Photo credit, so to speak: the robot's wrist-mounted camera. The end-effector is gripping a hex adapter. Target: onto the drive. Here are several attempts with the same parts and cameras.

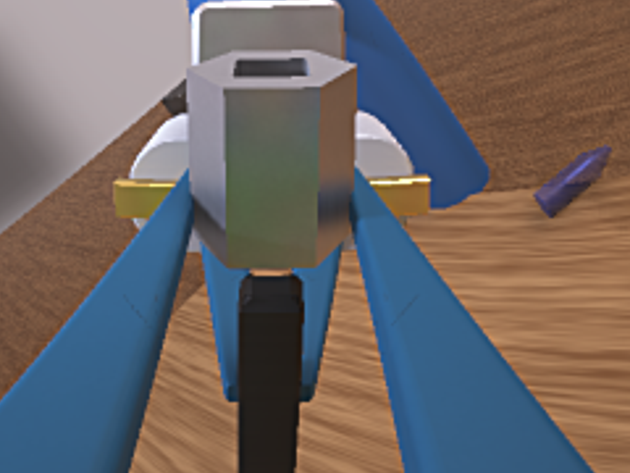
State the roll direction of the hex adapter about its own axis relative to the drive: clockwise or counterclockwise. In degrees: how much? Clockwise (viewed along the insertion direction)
0°
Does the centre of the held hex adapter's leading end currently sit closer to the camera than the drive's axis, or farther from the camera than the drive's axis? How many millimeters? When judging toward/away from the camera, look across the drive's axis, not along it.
0.0 mm

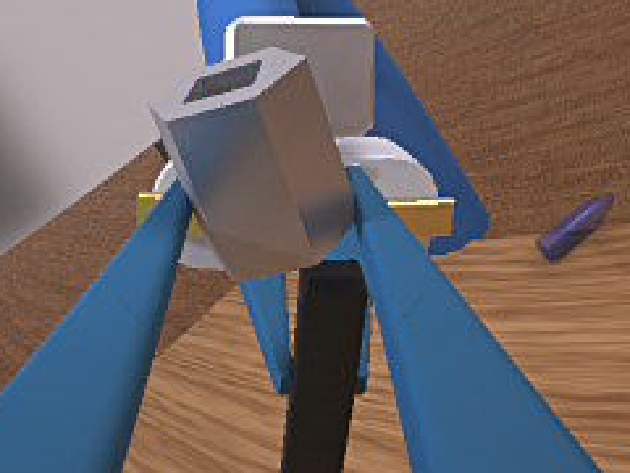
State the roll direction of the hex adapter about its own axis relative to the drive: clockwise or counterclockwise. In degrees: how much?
8° clockwise

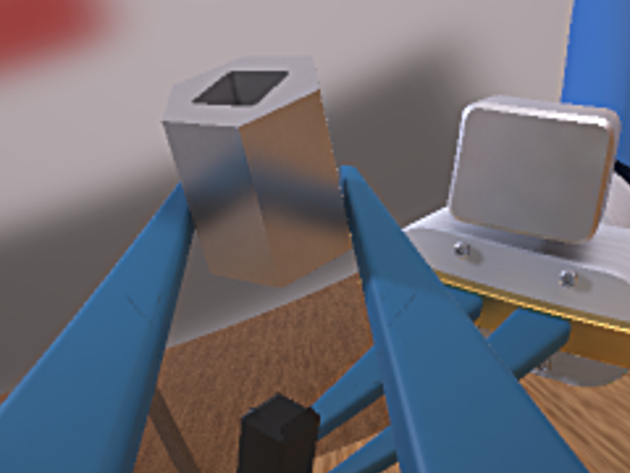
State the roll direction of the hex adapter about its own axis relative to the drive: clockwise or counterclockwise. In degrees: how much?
11° counterclockwise
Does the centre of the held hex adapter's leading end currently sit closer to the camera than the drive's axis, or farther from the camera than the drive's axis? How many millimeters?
1.9 mm farther

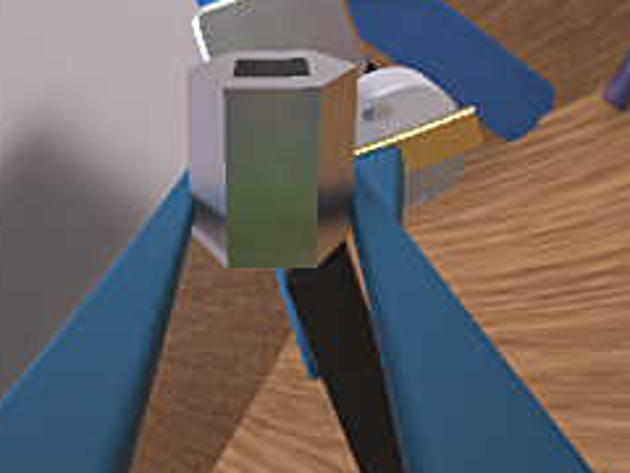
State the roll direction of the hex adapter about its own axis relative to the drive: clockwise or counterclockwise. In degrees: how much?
0°
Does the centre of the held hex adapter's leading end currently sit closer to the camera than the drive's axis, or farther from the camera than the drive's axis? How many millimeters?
0.8 mm farther

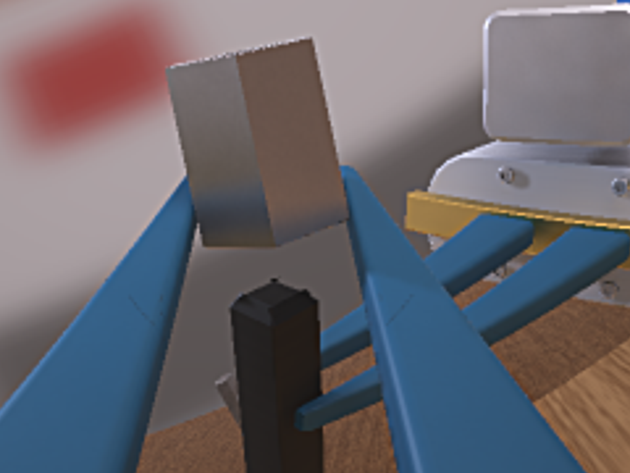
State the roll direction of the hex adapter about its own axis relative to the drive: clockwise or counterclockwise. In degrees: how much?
16° counterclockwise
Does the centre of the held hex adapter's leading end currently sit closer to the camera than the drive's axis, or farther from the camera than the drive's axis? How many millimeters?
0.7 mm farther

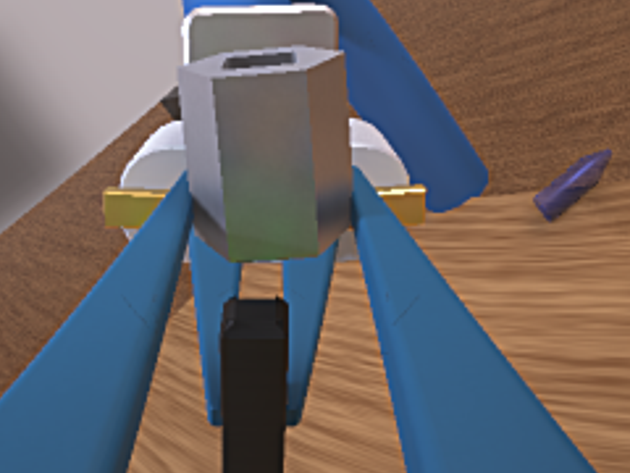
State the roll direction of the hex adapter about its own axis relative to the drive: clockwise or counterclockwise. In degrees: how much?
0°
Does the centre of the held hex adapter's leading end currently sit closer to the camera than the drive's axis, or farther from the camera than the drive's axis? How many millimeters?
4.6 mm farther

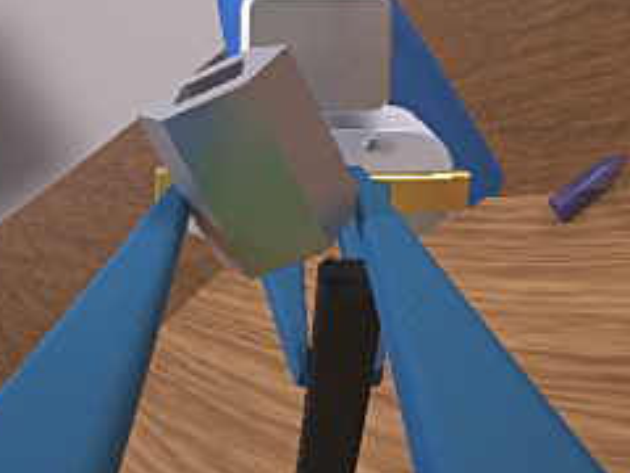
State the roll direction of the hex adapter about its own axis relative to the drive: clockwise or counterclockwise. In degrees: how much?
1° counterclockwise
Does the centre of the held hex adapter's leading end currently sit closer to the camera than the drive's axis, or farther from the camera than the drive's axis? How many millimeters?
2.5 mm closer

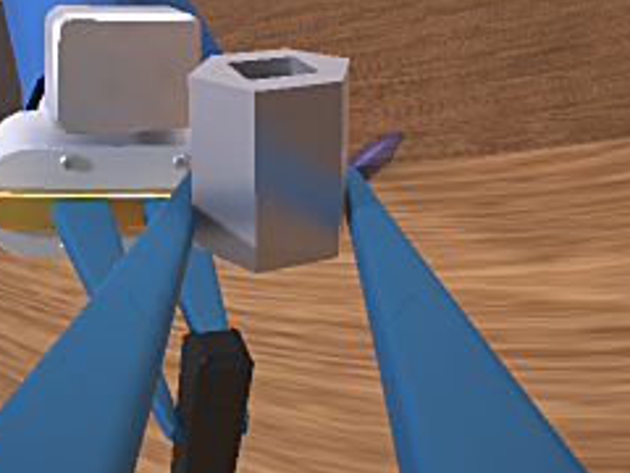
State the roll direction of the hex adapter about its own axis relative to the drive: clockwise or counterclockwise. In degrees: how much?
0°
